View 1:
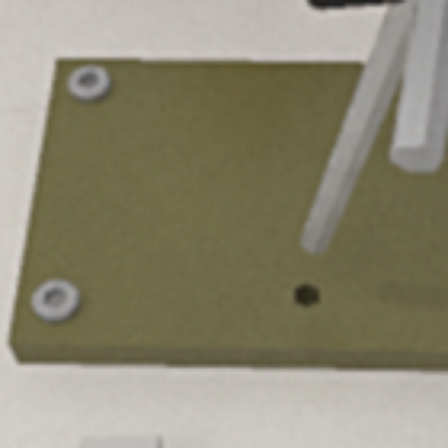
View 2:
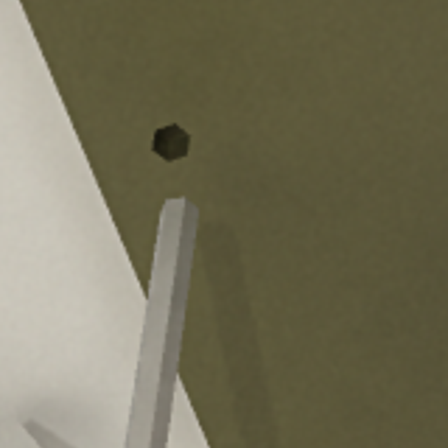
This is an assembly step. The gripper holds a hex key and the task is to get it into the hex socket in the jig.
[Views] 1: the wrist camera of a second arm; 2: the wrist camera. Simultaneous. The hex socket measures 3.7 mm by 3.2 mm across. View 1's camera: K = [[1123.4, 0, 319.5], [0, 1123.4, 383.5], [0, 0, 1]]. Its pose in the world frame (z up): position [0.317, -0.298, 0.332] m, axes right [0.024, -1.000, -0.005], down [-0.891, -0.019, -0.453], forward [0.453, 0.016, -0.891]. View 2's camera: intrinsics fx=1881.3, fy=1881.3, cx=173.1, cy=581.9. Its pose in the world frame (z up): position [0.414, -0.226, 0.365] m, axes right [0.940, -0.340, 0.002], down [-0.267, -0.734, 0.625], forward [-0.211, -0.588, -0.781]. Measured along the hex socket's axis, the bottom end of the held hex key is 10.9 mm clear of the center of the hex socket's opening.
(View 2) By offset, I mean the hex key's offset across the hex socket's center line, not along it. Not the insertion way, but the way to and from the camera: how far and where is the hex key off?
0.8 mm too far from the camera

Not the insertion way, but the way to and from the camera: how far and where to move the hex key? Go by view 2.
0.8 mm closer to the camera

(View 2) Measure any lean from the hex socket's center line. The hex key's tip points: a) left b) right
b

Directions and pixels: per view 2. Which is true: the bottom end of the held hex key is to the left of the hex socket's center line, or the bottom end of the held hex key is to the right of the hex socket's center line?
Right

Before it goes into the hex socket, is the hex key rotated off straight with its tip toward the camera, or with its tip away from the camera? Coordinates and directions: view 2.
It's rotated with its tip toward the camera.
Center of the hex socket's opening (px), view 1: (306, 295)
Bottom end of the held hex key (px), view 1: (314, 242)
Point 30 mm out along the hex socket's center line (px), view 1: (302, 136)
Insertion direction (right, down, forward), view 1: [0.01, 0.45, 0.89]
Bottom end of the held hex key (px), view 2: (180, 210)
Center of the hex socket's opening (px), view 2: (171, 142)
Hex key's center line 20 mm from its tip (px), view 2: (154, 384)
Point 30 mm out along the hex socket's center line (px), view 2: (172, 321)
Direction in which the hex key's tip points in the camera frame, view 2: [0.10, -0.78, 0.62]
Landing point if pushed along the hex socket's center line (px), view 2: (179, 151)
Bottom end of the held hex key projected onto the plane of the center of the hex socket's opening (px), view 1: (314, 293)
